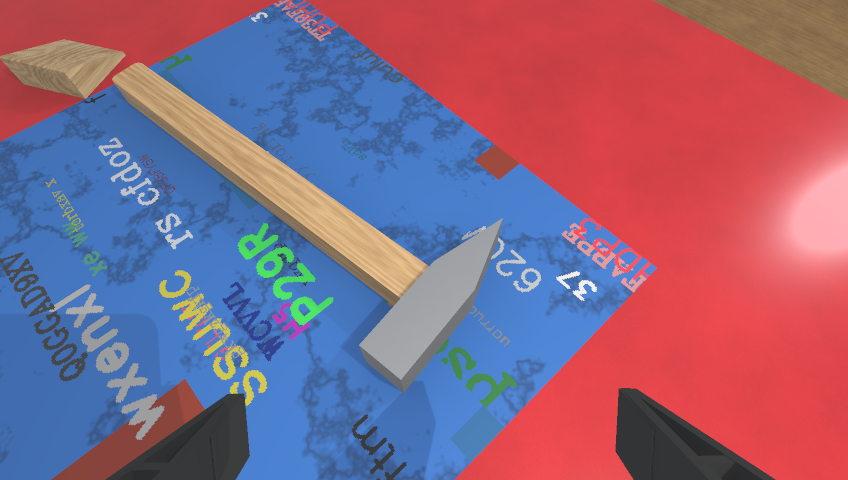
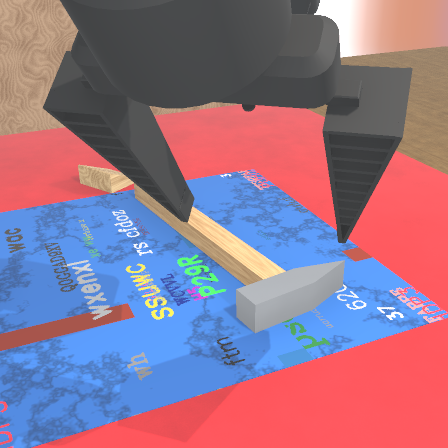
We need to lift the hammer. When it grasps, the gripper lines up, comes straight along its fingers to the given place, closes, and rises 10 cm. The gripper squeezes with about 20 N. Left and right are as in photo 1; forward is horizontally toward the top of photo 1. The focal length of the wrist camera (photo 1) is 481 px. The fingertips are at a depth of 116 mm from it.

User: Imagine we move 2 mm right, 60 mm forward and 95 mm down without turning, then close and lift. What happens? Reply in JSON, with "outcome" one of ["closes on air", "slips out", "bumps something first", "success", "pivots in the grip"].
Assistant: {"outcome": "success"}
